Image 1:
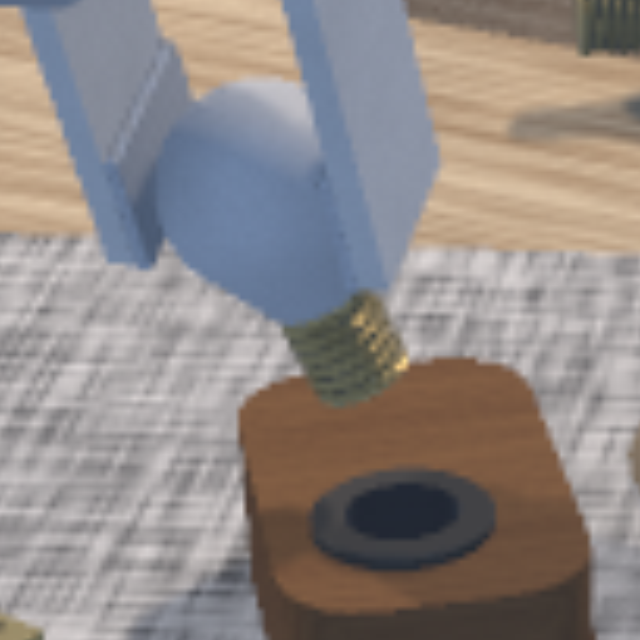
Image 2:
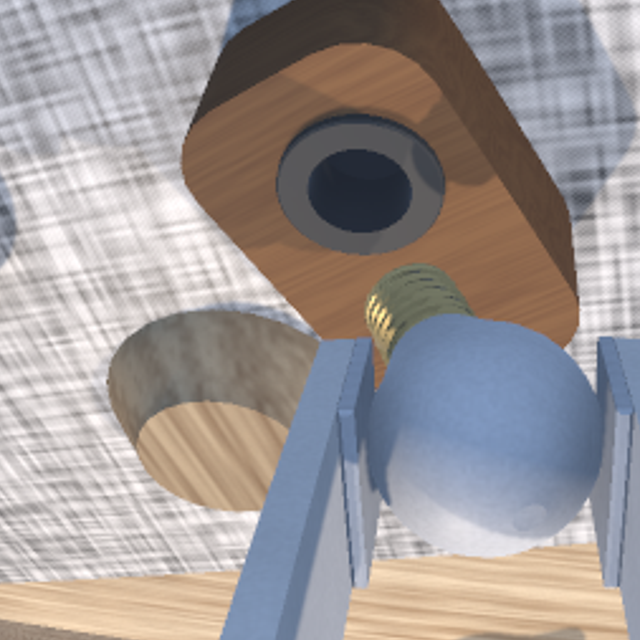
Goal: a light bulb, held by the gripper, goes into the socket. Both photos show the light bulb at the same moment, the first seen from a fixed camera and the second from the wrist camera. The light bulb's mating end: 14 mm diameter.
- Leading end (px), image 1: (364, 377)
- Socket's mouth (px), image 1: (402, 511)
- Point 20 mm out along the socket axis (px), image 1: (393, 377)
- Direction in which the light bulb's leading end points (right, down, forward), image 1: [0.43, 0.76, 0.49]
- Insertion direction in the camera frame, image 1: [0.06, 0.85, 0.52]
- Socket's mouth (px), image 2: (359, 192)
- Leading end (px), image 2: (409, 303)
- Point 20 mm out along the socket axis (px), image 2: (346, 282)
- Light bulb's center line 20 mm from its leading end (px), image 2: (455, 385)
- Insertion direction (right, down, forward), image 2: [0.00, -0.78, 0.63]
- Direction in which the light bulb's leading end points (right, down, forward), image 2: [-0.34, -0.63, 0.70]
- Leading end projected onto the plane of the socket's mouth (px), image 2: (414, 238)
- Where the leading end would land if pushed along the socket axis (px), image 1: (371, 473)
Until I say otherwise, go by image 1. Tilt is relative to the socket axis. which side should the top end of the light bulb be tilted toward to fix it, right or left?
right
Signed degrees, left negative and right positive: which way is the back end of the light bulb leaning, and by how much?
-21.9°
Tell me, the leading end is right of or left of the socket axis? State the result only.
Left
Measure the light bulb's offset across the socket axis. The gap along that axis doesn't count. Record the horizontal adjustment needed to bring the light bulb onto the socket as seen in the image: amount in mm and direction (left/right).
3.8 mm right
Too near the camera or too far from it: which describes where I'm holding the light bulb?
Too far from it.
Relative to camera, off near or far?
Far
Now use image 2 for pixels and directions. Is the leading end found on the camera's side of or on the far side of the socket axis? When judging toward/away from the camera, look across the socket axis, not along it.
Far side
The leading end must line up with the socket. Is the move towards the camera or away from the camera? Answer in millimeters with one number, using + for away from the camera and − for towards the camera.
-7.7
